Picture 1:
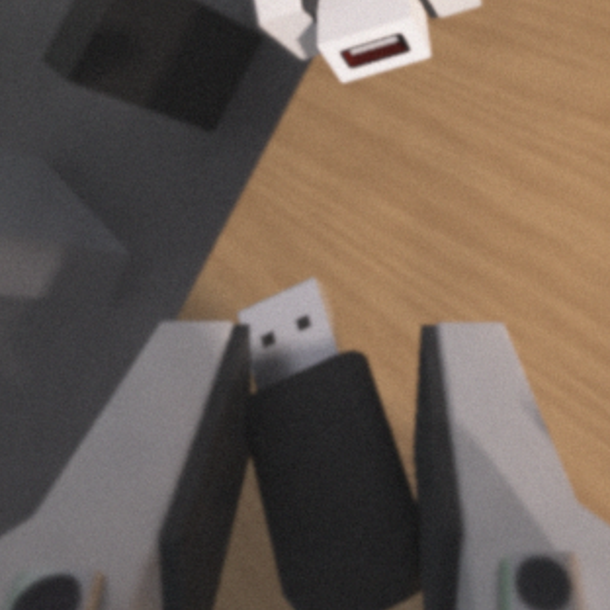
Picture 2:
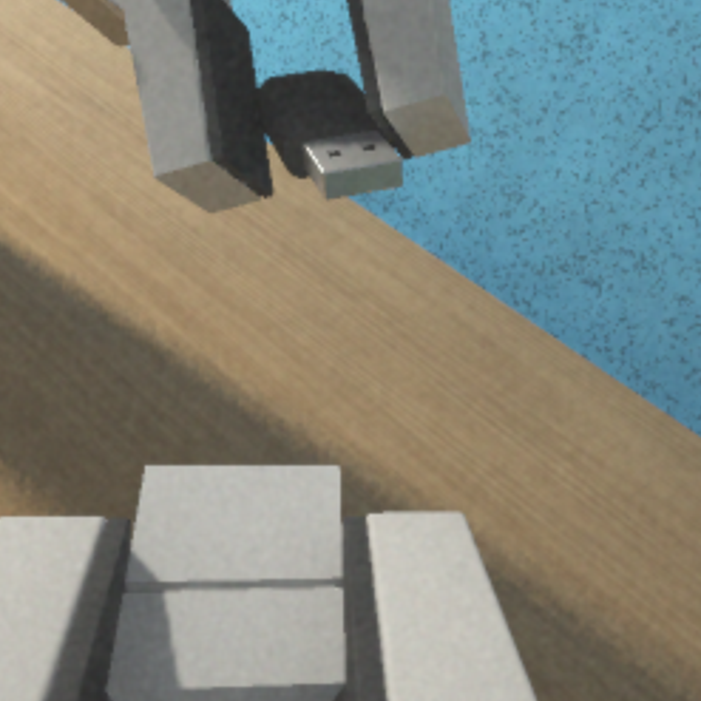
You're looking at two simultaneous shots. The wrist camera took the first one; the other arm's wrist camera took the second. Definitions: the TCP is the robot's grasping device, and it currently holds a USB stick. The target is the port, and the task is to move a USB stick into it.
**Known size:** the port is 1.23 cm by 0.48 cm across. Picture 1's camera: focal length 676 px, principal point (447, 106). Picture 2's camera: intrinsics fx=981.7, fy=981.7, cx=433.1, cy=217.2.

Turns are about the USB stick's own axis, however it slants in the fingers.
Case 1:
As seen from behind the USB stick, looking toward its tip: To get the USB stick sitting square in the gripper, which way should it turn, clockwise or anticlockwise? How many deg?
clockwise, 17 degrees
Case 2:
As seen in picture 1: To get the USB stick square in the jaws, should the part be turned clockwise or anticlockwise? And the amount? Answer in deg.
clockwise, 17 degrees
